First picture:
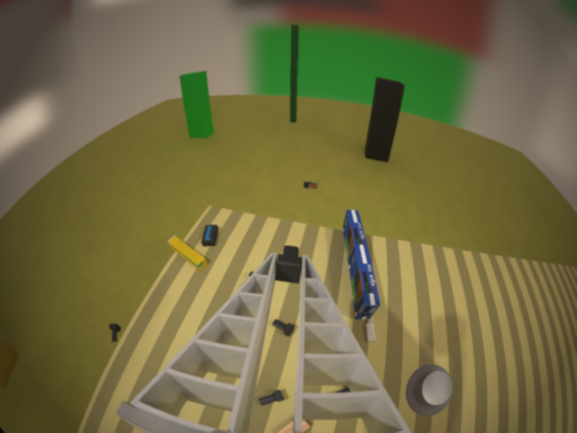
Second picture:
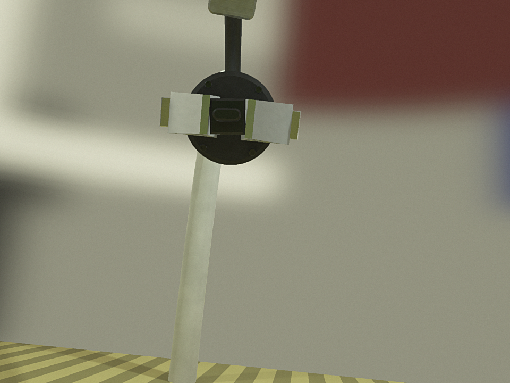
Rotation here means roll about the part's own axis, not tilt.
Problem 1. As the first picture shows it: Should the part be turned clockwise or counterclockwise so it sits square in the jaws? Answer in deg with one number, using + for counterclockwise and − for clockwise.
5
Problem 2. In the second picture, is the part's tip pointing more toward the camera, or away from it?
toward
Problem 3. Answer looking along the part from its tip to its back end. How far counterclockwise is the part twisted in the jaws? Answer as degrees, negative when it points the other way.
5
